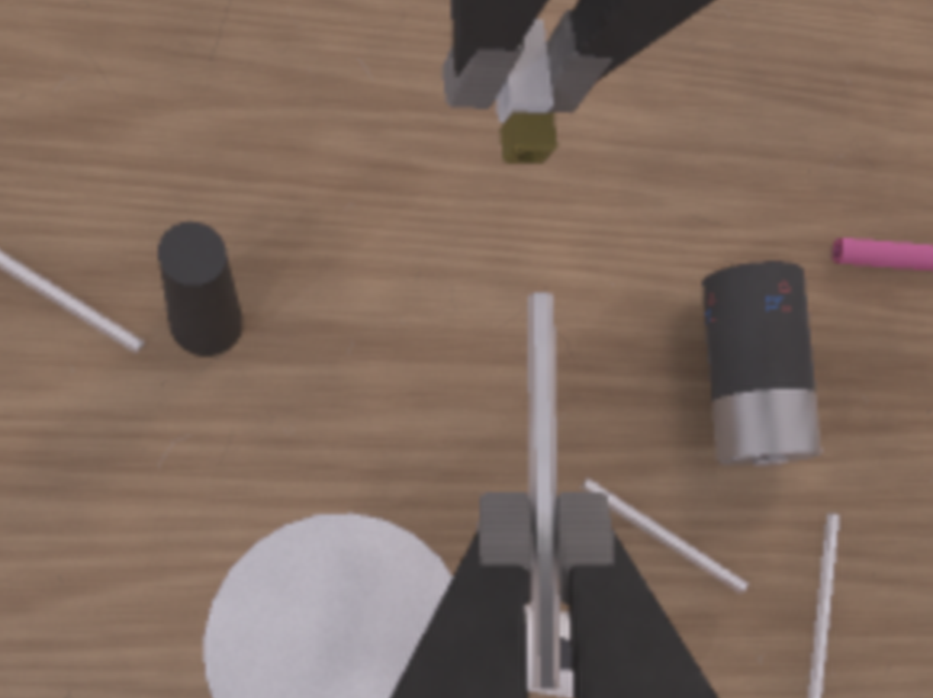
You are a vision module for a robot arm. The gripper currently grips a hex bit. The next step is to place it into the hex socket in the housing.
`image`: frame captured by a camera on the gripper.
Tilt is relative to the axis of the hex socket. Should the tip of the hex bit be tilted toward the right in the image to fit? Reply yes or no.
no
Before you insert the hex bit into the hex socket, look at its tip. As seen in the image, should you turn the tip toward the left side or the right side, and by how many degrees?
The left side, 5.3 degrees
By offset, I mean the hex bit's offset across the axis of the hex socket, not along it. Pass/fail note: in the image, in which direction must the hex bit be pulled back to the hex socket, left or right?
Right
